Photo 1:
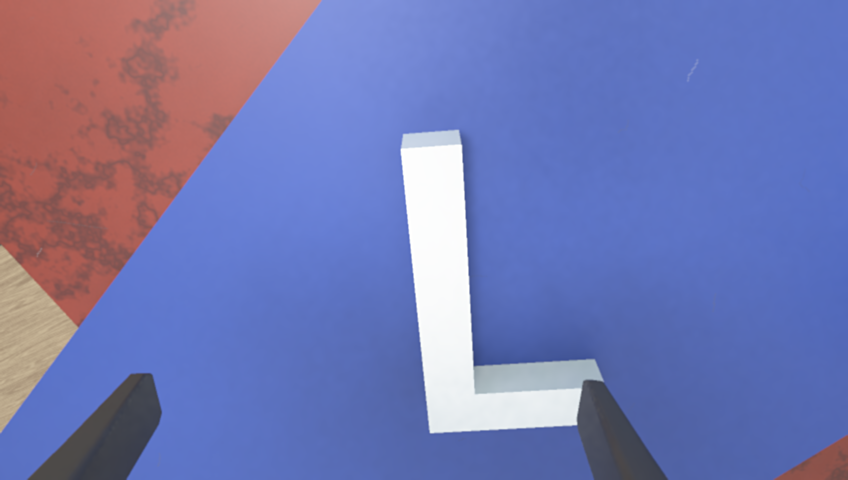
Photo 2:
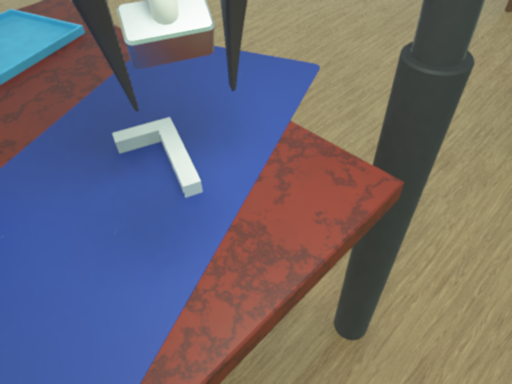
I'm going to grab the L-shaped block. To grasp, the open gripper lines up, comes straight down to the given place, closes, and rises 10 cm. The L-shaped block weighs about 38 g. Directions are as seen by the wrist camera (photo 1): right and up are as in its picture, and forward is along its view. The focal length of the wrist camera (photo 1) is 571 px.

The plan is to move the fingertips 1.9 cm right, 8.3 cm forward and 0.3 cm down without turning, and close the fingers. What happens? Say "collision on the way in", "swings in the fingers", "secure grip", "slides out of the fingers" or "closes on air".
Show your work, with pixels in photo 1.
Open fingertips: (330, 334) and (567, 338)
Their height above the table: 1.8 cm
Way in: clear.
Between the pads: nothing. They close 0.2 cm short of it.
Answer: closes on air

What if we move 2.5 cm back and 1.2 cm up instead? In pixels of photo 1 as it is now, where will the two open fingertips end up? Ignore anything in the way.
(76, 358) and (626, 367)

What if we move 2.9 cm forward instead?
(214, 361) and (546, 366)

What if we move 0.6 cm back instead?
(143, 402) and (588, 409)

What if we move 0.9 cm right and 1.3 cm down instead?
(203, 464) and (625, 471)
